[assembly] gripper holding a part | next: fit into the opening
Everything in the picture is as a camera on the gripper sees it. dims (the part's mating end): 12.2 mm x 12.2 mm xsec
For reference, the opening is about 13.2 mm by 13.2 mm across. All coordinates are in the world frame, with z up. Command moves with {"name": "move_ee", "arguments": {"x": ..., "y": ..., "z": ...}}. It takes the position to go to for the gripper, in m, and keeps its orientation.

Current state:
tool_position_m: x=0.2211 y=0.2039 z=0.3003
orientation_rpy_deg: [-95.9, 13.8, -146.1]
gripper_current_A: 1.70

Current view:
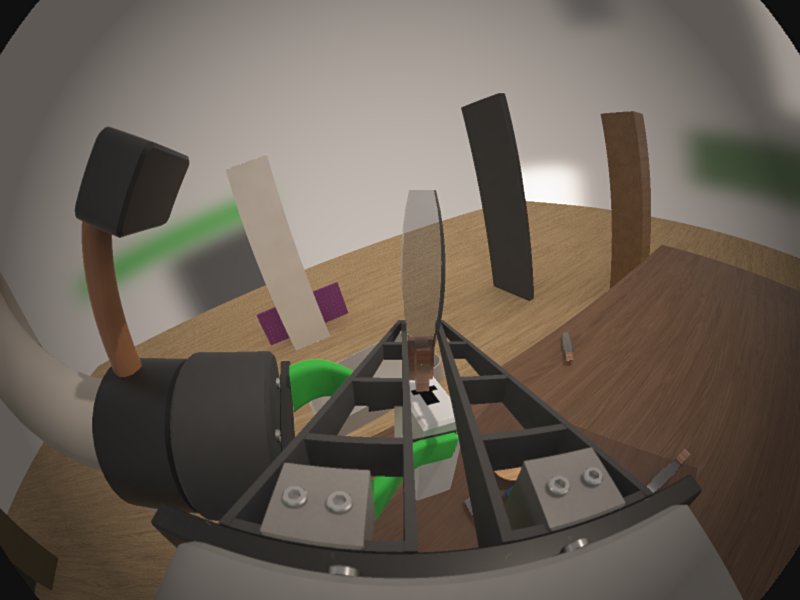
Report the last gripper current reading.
1.70 A
